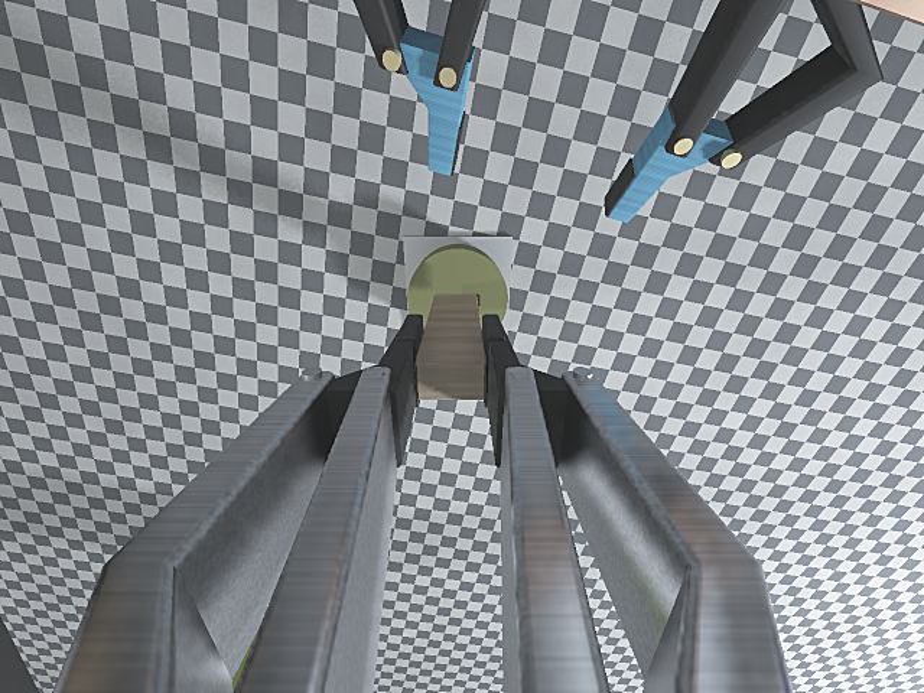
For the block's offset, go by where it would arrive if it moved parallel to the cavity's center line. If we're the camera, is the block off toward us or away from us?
toward us
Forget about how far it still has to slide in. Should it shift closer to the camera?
No
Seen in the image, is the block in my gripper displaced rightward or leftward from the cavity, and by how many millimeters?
Leftward, 2 mm
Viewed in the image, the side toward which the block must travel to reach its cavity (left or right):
Right
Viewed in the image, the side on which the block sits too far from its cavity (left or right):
Left
